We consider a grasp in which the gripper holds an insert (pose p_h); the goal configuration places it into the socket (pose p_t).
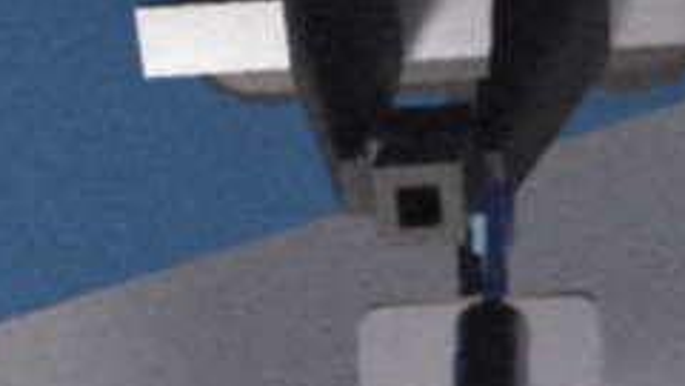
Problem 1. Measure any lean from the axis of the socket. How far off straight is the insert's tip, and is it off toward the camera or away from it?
4°, toward the camera

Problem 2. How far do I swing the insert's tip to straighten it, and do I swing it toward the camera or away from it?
4°, away from the camera

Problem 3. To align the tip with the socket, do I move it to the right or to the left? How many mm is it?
11 mm left

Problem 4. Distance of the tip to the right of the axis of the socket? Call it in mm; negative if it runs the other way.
11

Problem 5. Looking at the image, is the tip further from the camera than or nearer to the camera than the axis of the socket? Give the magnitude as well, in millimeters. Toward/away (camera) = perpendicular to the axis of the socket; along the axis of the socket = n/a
3 mm nearer

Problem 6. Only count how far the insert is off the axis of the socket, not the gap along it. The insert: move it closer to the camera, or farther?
Farther

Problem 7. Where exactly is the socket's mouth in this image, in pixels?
(419,206)

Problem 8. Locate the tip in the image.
(495,199)

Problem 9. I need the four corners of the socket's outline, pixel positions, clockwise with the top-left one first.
(394,187), (439,184), (443,226), (398,228)

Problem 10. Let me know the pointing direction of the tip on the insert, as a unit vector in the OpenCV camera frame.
[0.00, -0.41, 0.91]

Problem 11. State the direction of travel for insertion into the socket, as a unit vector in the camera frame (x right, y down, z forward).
[0.00, -0.35, 0.94]

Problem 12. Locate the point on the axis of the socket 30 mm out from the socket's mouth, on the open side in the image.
(404,298)

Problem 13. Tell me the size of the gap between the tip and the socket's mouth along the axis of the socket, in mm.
2

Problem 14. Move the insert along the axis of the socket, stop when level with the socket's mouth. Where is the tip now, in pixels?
(495,192)

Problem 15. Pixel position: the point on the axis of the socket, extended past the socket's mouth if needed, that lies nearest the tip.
(418,213)

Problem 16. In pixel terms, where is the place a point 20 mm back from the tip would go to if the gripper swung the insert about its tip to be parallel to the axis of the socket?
(493,257)
